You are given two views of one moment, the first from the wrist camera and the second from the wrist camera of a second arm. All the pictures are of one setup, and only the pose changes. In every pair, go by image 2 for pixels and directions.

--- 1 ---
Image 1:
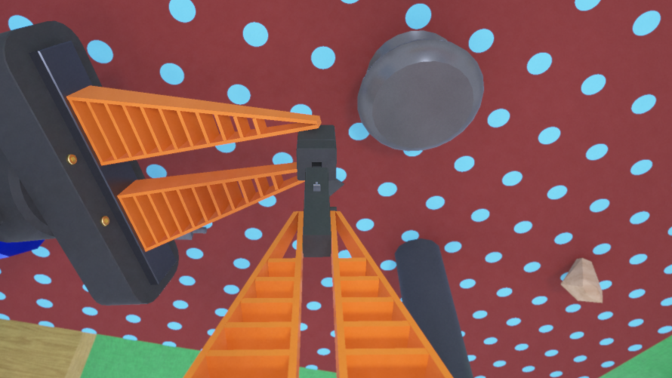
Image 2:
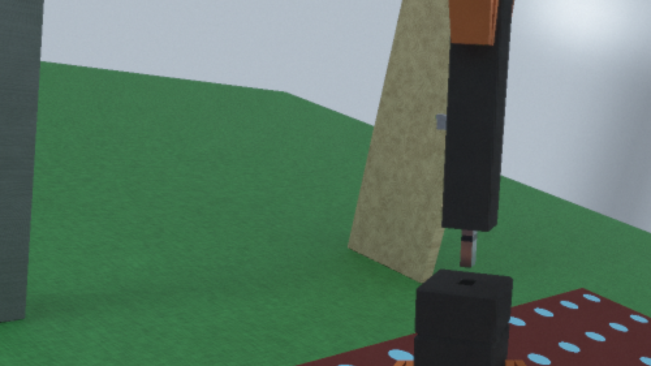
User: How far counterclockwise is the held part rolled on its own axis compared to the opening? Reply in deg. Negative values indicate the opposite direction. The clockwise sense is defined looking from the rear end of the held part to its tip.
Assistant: 0
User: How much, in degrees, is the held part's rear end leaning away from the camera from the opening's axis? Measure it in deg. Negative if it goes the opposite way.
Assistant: 0
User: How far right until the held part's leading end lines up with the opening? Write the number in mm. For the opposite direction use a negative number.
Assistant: 0
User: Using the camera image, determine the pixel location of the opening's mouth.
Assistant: (466,281)

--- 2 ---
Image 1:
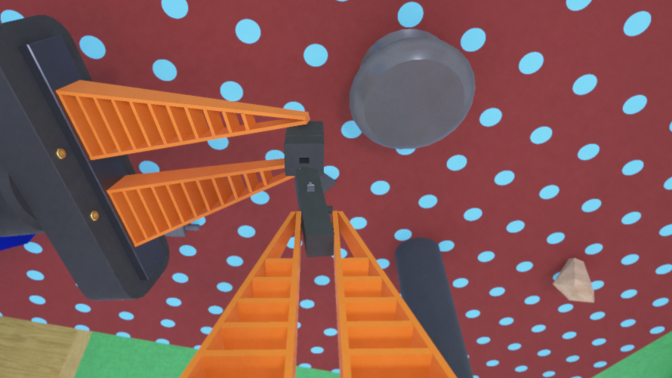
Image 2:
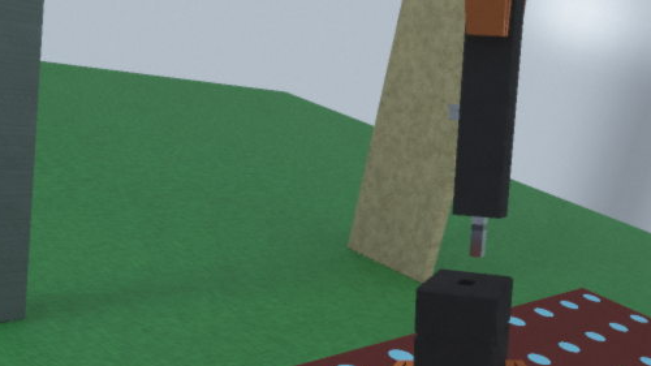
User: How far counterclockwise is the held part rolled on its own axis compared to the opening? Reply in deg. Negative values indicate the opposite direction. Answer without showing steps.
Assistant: 1
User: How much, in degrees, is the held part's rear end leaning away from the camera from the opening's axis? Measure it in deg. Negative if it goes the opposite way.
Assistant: 7
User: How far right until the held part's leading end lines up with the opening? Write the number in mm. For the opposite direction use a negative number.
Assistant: -2
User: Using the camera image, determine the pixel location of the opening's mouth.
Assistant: (466,281)

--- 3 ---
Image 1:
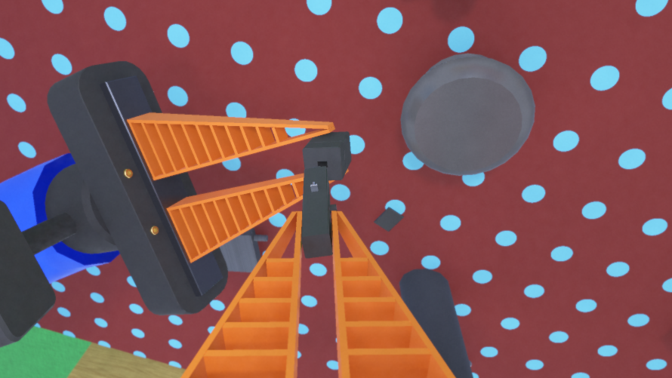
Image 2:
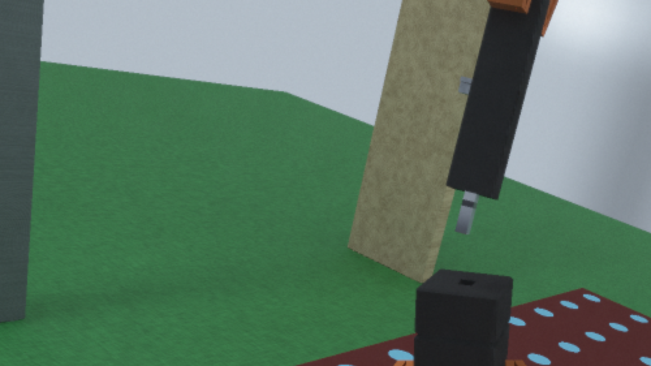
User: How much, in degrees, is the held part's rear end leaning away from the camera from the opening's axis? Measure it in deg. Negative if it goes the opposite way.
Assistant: 9
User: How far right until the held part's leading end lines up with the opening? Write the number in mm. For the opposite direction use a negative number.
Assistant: 1
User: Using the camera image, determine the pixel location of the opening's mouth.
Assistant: (466,281)

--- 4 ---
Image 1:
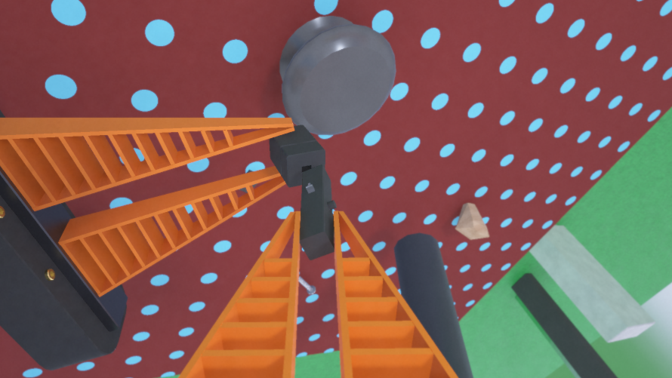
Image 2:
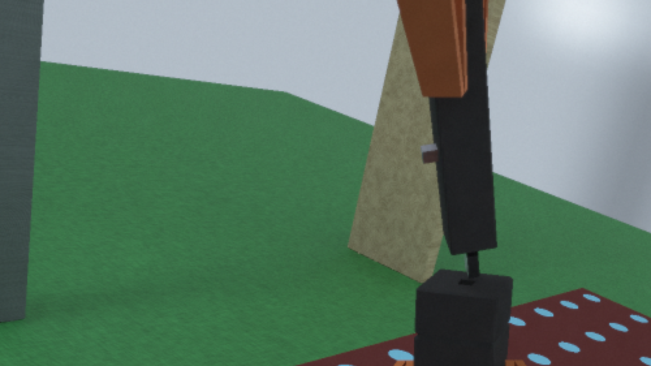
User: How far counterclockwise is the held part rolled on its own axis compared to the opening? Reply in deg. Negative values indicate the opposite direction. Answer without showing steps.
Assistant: 24
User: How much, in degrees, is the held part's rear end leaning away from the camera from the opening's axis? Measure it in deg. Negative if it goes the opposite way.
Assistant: -20
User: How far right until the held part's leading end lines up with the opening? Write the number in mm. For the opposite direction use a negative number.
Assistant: -1
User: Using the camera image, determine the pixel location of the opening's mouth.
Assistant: (466,281)
